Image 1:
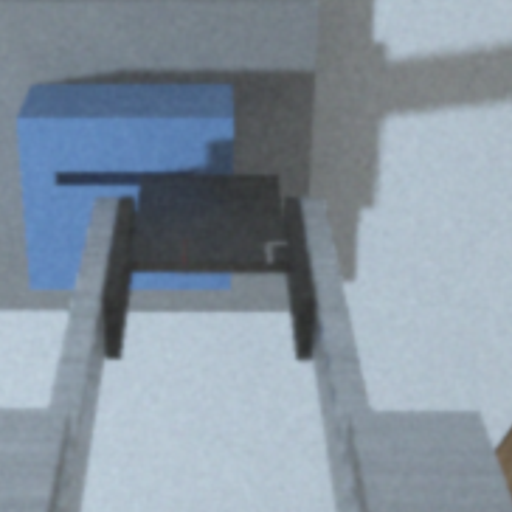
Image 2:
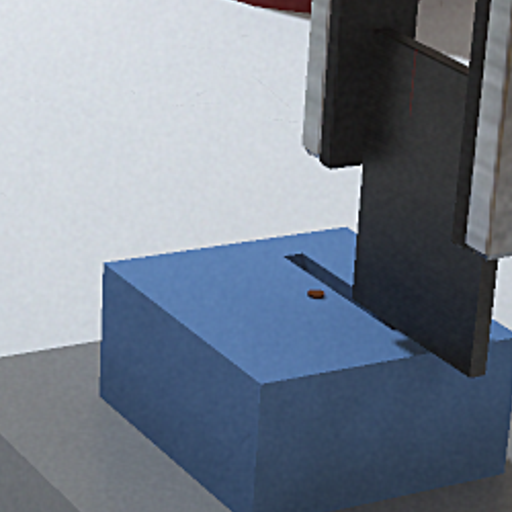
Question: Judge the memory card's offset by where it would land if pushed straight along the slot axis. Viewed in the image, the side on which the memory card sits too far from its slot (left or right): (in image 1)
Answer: Right
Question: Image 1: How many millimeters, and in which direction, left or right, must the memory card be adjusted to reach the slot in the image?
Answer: 15 mm, left
